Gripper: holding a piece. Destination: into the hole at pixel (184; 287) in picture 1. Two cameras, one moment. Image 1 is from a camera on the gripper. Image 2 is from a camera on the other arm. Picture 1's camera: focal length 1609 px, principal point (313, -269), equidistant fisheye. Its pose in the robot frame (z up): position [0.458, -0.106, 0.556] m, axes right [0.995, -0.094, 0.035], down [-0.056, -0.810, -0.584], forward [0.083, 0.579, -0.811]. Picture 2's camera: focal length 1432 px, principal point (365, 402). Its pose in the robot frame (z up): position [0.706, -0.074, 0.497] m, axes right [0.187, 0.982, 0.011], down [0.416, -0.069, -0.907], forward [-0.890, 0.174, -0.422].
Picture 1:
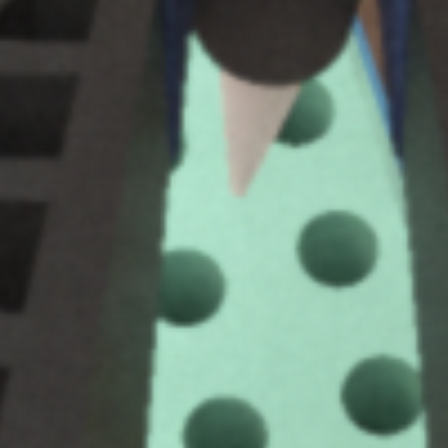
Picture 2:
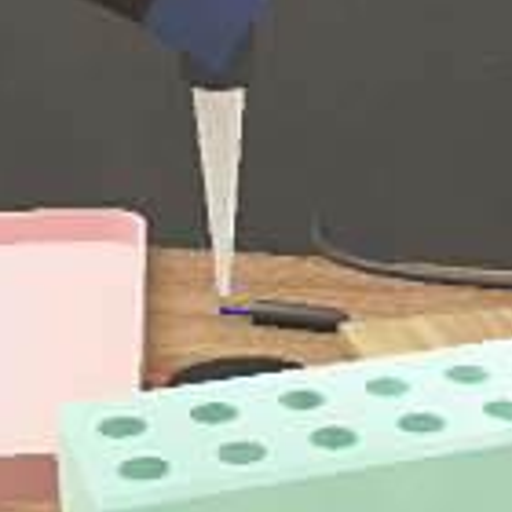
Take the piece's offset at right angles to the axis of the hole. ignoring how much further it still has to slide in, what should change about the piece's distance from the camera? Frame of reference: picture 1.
make it closer
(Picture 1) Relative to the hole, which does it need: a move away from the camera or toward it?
toward
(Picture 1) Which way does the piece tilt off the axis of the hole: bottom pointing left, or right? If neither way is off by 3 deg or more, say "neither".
Left
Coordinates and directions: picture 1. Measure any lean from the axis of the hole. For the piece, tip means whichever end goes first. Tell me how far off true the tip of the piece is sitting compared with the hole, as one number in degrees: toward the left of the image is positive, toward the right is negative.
4°
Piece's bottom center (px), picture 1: (238, 188)
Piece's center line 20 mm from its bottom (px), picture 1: (253, 112)
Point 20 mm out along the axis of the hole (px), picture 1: (176, 234)
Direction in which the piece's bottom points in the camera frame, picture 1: [-0.10, 0.59, 0.80]
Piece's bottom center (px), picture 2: (224, 294)
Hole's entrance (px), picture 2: (213, 413)
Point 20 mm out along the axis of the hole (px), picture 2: (210, 316)
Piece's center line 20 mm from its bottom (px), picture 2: (221, 190)
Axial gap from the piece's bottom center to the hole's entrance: 26.7 mm
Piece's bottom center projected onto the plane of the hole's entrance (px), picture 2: (228, 426)
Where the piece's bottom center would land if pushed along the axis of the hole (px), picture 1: (240, 265)
